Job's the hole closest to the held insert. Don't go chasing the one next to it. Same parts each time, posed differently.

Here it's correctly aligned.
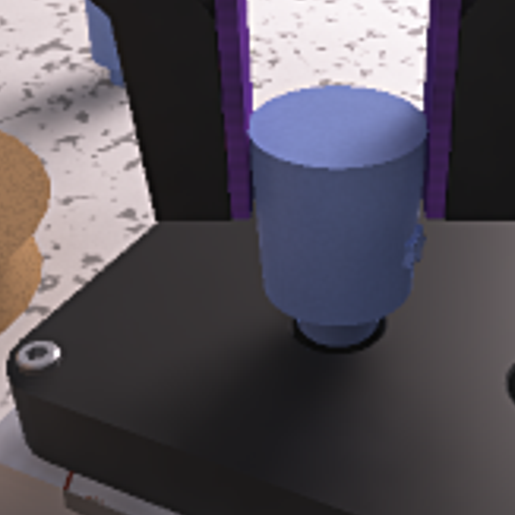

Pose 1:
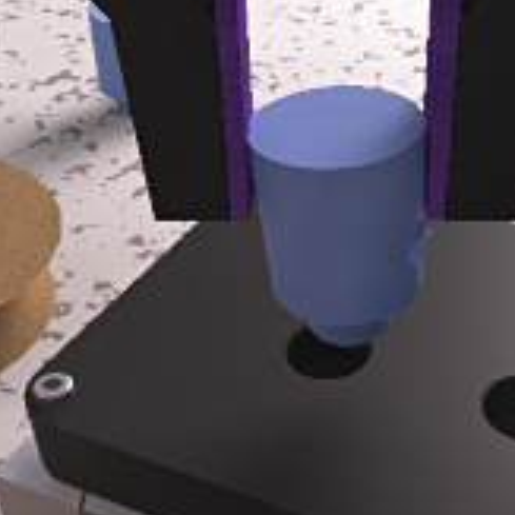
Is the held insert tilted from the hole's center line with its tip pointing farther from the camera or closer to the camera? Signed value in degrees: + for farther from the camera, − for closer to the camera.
0
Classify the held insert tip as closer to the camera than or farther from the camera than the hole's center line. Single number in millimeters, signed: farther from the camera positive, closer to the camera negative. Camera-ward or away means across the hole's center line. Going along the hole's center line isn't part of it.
-6.6
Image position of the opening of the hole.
(327,349)
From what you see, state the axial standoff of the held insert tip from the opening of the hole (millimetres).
10.5
